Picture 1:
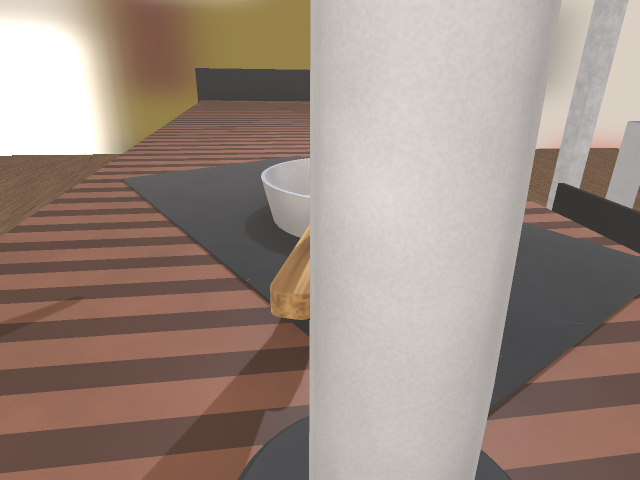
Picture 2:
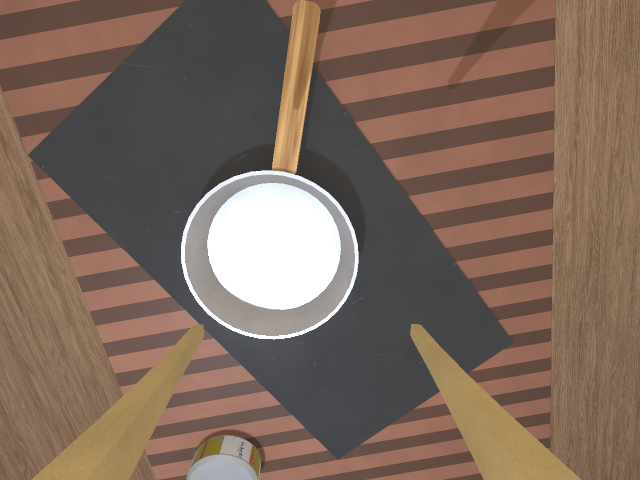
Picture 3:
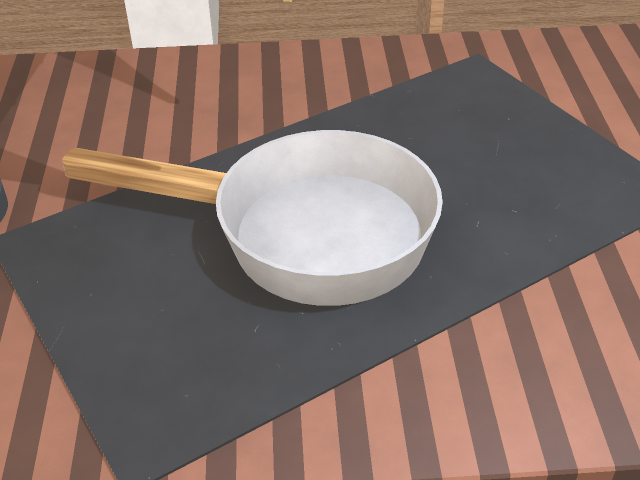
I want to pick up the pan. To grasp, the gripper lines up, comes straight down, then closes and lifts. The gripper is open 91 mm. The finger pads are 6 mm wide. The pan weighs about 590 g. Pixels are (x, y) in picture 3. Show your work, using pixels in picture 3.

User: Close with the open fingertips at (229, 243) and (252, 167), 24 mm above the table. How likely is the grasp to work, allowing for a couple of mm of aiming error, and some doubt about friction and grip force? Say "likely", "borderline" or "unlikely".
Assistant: Way in: a finger hits the pan at (229, 230).
Answer: unlikely
